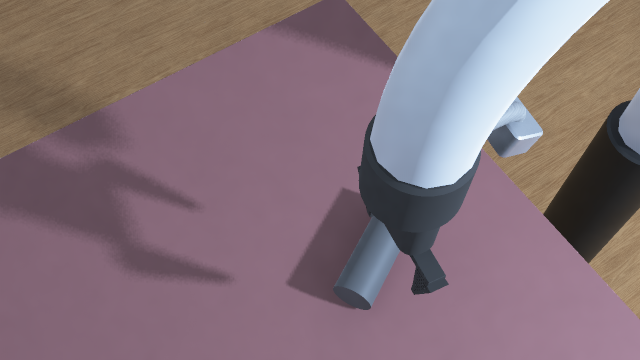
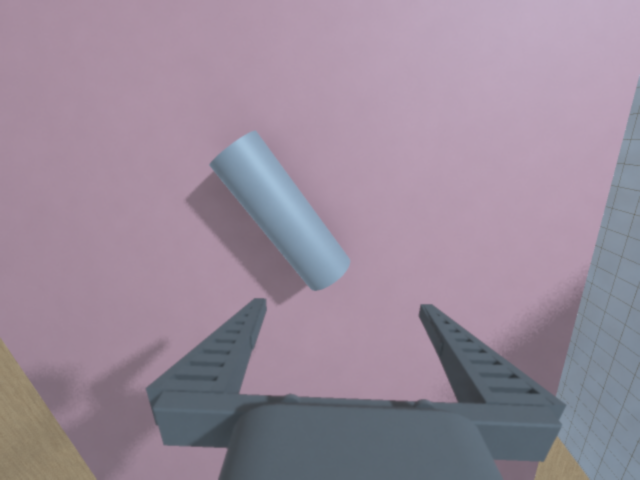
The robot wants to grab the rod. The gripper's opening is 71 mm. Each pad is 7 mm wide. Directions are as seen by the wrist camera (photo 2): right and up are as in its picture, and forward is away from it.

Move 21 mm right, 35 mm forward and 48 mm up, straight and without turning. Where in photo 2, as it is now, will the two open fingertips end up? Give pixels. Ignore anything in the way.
(313, 209) and (433, 213)

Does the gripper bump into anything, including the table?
No

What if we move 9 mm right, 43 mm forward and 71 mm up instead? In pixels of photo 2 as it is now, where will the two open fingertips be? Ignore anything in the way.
(294, 173) and (409, 177)

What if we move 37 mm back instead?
(245, 329) and (458, 337)

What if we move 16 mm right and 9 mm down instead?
(300, 322) and (453, 328)

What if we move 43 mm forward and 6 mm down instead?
(279, 297) and (394, 301)

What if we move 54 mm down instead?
(266, 419) and (419, 426)

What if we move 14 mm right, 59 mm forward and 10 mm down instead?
(304, 299) and (409, 302)

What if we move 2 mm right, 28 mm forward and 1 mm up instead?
(279, 290) and (404, 295)
